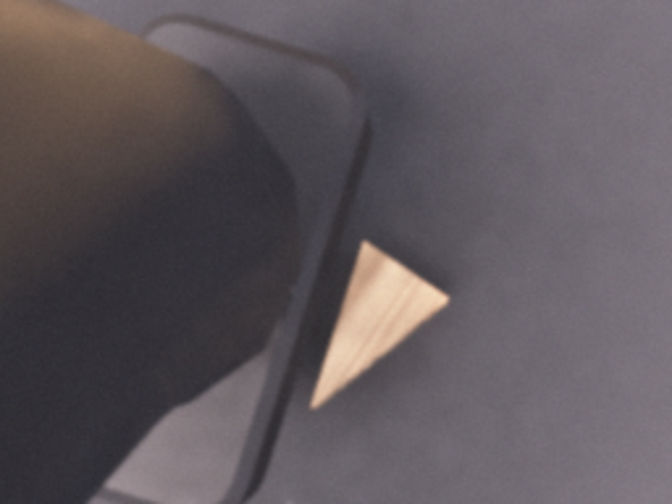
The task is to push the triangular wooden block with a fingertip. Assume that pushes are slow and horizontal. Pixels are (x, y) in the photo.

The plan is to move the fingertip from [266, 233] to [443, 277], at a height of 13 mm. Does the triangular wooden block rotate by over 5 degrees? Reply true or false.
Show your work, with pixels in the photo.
In the photo, it goes mostly right.
The center of mass is at [375, 318].
The push's line passes above the center of mass.
Pushing right, above the center of mass, turns it clockwise.
Answer: true
